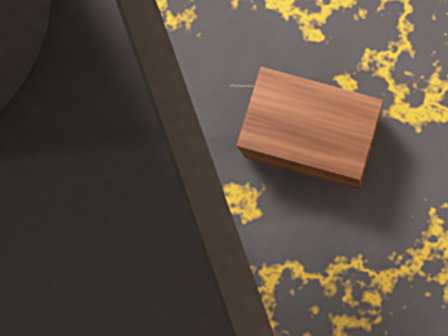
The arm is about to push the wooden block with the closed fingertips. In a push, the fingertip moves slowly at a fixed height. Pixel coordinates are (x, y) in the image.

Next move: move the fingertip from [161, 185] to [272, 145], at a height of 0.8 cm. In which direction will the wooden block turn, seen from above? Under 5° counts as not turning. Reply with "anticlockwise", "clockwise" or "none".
none
